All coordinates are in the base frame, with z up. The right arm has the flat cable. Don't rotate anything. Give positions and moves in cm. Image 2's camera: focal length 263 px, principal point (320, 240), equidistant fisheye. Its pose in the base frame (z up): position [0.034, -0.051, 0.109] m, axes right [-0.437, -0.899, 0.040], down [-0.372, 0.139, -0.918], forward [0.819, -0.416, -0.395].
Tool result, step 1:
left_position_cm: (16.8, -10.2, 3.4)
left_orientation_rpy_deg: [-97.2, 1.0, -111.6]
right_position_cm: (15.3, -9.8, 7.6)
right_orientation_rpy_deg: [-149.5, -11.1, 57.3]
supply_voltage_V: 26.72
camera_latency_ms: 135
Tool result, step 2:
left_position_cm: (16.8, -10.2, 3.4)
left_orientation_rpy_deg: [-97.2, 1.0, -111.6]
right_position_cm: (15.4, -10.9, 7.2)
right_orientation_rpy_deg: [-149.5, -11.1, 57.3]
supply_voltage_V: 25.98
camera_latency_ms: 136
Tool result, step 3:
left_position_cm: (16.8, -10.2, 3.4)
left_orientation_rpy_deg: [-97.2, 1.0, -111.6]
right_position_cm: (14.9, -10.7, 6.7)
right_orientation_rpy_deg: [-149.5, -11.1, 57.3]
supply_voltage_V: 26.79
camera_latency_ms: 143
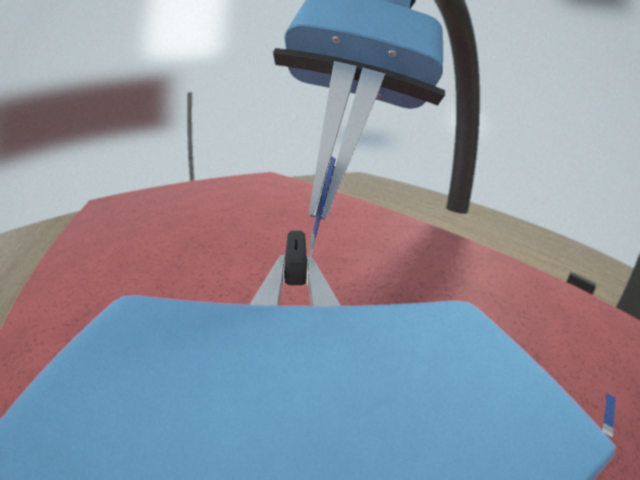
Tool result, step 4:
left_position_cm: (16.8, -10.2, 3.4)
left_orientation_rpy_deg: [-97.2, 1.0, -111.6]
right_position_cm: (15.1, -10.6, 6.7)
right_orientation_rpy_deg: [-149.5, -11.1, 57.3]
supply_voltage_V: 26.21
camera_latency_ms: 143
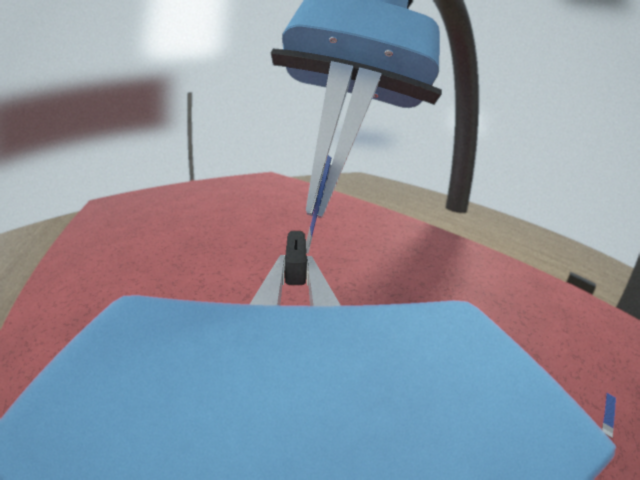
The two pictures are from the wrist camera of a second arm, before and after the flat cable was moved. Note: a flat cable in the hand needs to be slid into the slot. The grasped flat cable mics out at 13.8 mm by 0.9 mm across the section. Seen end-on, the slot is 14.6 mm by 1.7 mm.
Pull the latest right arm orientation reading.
[-149.5, -11.1, 57.3]
